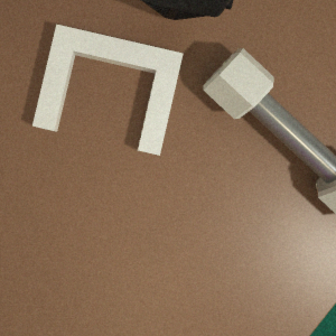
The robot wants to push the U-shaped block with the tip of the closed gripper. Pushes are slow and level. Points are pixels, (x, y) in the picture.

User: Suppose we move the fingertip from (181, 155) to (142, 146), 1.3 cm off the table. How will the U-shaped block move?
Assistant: It slides, and turns clockwise by about 10° (seen from above).
